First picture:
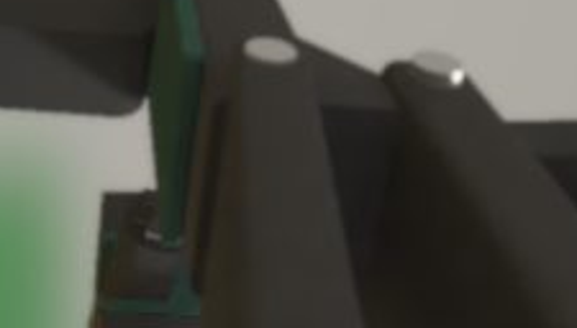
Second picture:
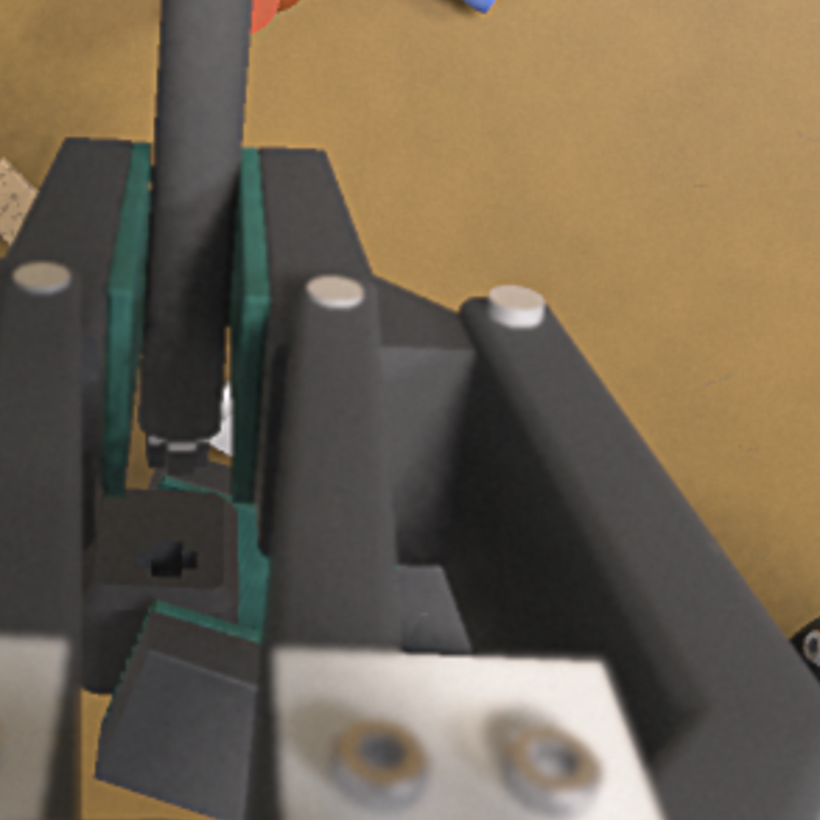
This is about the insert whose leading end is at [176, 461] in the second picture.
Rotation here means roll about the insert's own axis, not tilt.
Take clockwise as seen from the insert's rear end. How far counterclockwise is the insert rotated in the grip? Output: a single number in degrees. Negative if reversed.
+10
